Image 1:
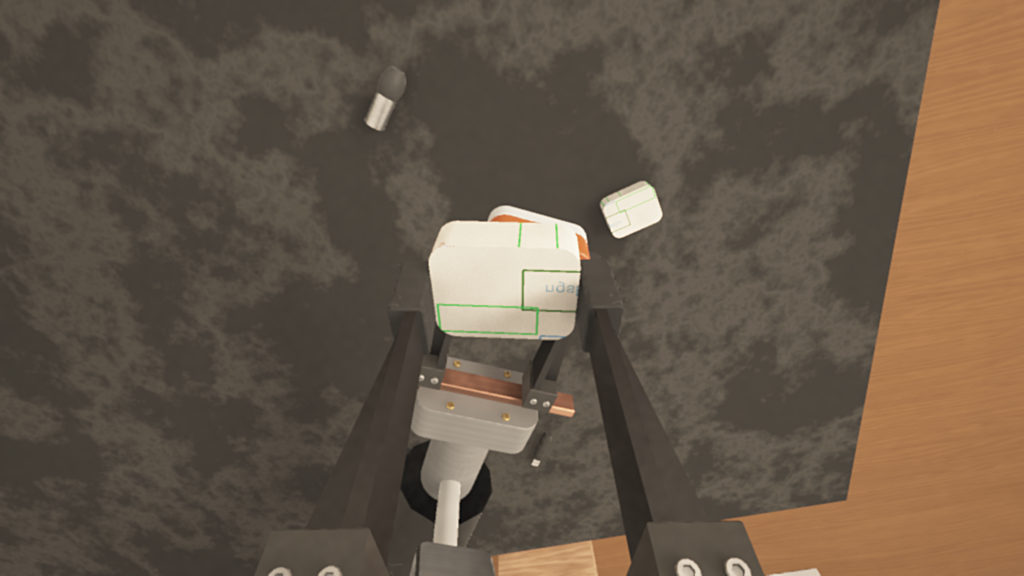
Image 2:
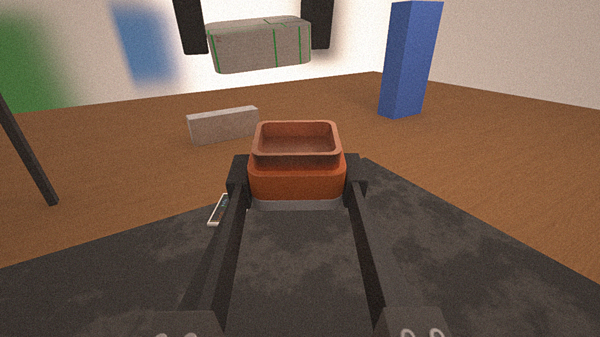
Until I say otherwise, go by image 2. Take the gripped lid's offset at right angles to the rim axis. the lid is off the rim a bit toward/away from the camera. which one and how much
away, 29.6 mm
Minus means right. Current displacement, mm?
16.1 mm
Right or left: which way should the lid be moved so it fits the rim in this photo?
right
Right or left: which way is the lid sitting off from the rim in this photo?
left
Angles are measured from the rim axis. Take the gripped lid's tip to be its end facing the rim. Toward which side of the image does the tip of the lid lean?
Right
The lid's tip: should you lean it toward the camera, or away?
away
